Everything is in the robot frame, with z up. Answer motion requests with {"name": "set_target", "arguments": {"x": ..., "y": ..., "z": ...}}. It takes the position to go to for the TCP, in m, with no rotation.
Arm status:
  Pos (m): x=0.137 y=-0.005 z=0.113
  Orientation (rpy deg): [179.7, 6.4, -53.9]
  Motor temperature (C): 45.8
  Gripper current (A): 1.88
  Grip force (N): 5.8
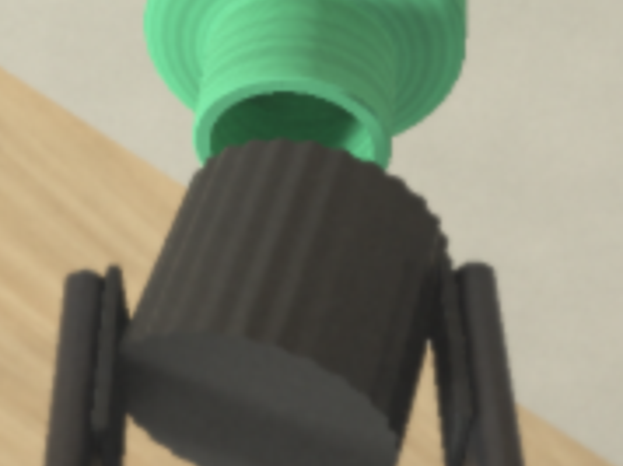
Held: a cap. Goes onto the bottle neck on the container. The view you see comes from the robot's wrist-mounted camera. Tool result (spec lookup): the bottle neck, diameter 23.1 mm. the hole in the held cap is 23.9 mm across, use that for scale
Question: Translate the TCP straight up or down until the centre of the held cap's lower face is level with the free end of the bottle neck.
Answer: {"name": "set_target", "arguments": {"x": 0.137, "y": -0.005, "z": 0.100}}

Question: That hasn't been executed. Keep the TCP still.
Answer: {"name": "set_target", "arguments": {"x": 0.137, "y": -0.005, "z": 0.113}}
